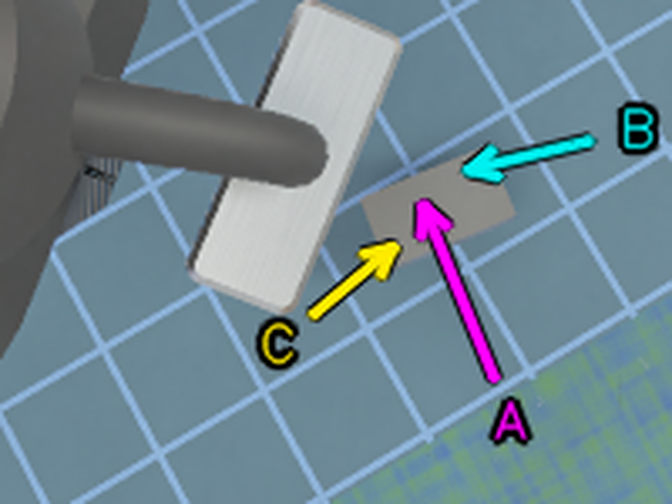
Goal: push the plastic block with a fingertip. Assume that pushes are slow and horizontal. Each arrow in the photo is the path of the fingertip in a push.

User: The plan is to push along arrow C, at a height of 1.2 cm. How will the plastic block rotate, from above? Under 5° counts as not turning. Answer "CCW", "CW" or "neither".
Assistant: neither
